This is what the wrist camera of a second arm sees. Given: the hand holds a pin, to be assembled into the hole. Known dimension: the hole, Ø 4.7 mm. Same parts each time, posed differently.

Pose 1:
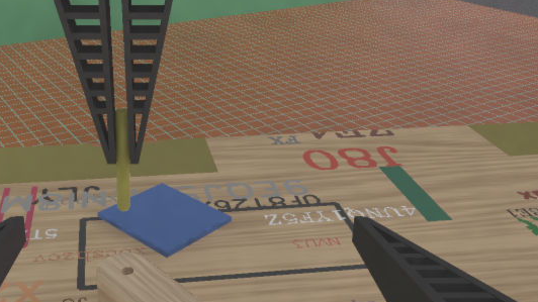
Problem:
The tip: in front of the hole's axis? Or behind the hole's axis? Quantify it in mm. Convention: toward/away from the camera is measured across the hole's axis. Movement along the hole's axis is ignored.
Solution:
0 mm

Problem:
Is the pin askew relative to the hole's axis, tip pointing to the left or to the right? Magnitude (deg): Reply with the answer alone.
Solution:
left, 2°

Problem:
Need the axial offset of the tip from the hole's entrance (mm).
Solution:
26 mm

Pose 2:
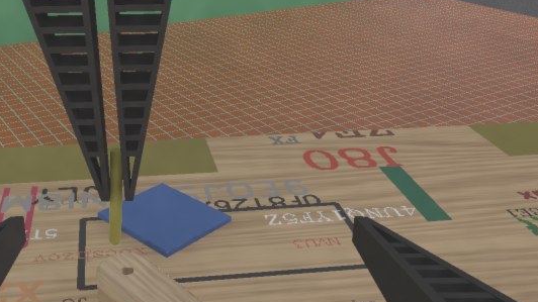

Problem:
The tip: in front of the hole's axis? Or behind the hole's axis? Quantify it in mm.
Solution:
behind, 1 mm

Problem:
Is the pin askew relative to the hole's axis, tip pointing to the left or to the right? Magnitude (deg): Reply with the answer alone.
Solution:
left, 5°

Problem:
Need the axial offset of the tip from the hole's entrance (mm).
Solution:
11 mm

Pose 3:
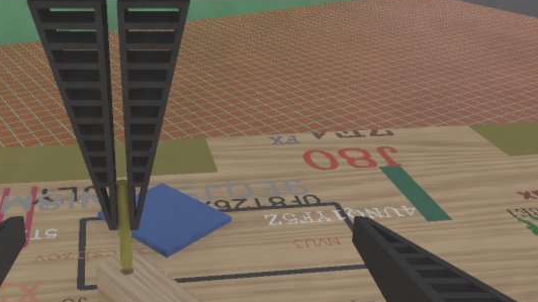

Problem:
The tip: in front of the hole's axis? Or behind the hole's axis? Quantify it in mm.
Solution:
0 mm

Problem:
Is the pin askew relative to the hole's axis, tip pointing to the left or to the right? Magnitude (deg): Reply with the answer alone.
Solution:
0°

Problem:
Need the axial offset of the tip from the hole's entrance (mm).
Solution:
1 mm

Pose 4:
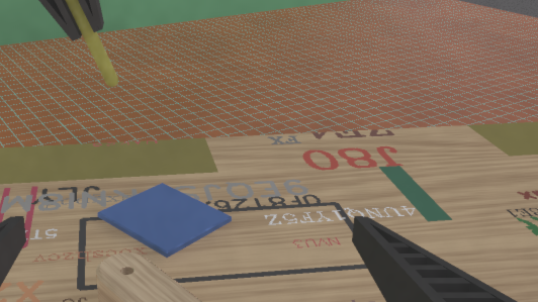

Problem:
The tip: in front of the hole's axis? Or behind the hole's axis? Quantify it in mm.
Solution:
behind, 8 mm

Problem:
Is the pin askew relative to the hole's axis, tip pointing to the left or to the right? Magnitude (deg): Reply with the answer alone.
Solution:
right, 21°

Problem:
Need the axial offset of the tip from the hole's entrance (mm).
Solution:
68 mm

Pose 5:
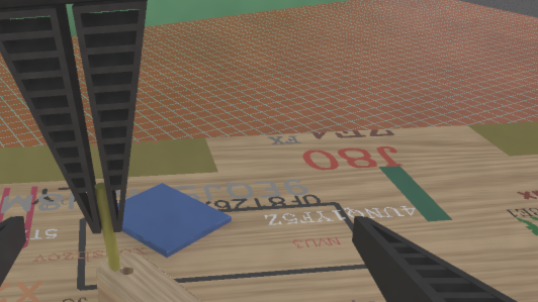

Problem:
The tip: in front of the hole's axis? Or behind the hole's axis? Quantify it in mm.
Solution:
0 mm

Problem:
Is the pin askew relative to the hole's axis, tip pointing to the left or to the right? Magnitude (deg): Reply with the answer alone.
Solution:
right, 5°

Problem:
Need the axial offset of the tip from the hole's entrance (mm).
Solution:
1 mm

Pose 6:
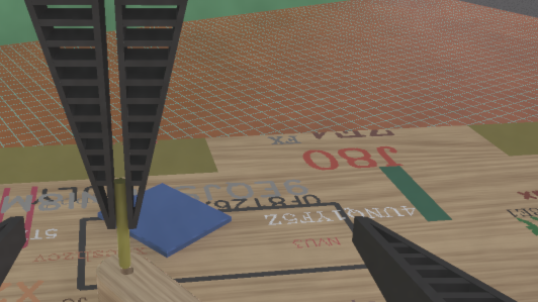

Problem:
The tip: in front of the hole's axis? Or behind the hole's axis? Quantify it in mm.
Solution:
in front, 1 mm

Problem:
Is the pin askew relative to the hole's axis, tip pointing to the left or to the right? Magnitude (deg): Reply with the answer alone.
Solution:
0°

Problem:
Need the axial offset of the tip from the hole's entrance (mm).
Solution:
2 mm

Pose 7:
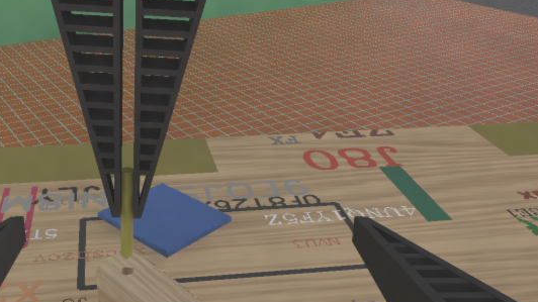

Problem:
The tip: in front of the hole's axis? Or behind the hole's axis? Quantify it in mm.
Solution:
behind, 2 mm

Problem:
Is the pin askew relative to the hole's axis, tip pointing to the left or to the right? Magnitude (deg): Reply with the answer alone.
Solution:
left, 3°

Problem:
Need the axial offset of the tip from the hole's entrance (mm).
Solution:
5 mm

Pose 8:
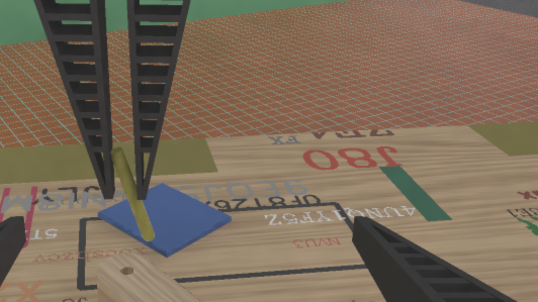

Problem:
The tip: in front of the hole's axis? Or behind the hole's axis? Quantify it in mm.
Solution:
in front, 5 mm

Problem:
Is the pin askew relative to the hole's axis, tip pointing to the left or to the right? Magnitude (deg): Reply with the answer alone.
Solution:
right, 16°

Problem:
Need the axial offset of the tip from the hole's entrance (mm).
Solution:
16 mm
